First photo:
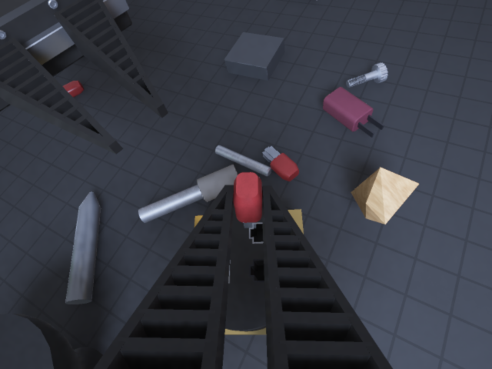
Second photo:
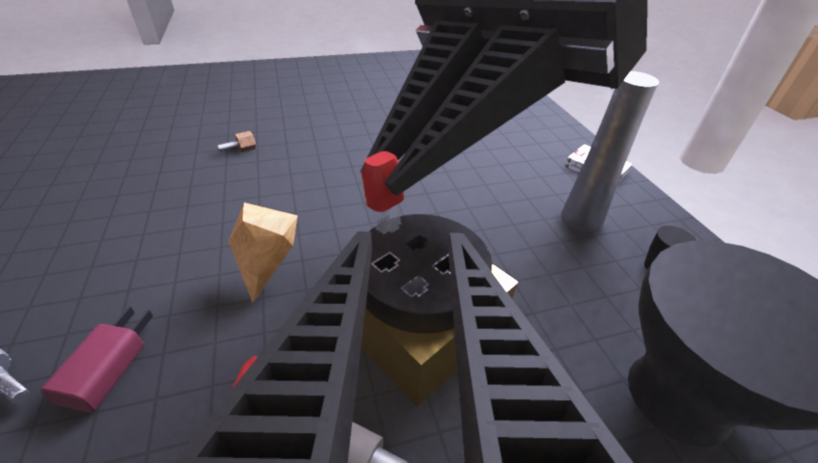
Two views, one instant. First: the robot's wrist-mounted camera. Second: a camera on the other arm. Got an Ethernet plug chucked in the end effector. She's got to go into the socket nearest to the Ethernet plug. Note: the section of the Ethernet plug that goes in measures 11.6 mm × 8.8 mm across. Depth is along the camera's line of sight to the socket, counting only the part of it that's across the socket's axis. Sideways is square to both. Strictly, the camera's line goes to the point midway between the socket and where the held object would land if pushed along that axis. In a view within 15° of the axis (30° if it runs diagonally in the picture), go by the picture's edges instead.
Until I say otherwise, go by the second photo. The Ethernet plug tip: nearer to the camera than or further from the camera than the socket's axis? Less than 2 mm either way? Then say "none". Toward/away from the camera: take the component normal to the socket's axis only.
none
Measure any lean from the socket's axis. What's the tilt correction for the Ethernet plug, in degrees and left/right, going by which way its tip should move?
6° left
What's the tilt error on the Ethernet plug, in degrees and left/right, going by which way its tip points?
6° right
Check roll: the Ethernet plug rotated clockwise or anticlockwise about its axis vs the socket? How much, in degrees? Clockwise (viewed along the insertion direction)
0 deg
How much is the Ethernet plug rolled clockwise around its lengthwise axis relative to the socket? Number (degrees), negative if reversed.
0
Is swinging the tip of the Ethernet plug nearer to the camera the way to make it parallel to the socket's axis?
no
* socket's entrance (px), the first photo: [259, 232]
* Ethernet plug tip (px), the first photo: [250, 218]
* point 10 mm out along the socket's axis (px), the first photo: [257, 227]
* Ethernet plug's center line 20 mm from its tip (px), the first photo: [248, 202]
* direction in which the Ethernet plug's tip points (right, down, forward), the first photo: [0.05, 0.49, 0.87]
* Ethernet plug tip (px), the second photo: [388, 226]
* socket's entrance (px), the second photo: [385, 262]
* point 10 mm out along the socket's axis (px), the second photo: [385, 248]
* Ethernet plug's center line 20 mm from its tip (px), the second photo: [384, 193]
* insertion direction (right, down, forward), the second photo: [-0.04, 0.74, 0.67]
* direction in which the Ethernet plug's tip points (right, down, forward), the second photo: [0.07, 0.79, 0.61]
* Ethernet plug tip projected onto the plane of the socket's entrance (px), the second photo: [388, 263]
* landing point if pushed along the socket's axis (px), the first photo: [256, 233]
